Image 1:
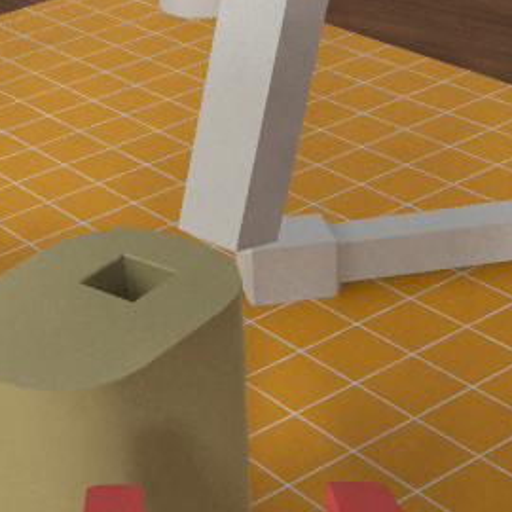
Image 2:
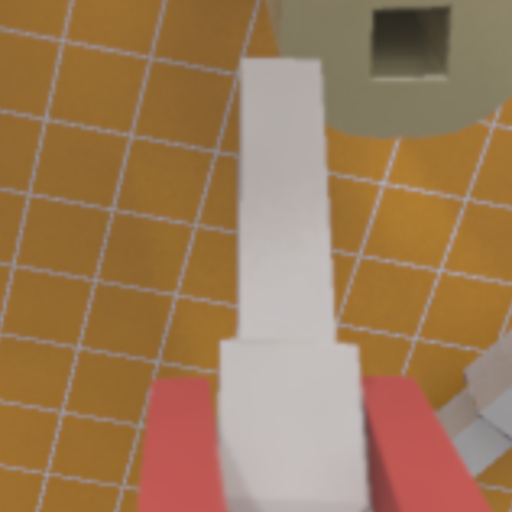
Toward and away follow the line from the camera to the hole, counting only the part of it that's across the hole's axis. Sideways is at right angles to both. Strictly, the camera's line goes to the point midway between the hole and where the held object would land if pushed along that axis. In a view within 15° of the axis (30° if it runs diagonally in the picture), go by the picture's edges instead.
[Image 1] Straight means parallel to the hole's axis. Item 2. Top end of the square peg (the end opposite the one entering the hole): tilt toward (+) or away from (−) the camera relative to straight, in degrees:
-9°
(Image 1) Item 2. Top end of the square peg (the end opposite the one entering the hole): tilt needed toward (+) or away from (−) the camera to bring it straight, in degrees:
9°
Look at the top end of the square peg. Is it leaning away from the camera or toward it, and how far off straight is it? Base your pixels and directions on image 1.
Away from the camera, 9 degrees
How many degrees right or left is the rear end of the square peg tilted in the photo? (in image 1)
13° right.
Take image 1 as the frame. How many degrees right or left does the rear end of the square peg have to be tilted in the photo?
13° left.
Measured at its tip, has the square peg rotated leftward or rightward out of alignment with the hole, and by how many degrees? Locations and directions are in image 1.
Leftward, 13°
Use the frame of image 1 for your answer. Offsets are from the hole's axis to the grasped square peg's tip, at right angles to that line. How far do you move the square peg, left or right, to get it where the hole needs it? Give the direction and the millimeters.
11.7 mm left
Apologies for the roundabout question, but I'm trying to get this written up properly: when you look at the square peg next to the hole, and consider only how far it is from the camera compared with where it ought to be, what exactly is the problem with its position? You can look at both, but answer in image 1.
It's too close to the camera
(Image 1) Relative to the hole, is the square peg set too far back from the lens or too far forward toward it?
Too far forward toward the lens, 9.7 mm.
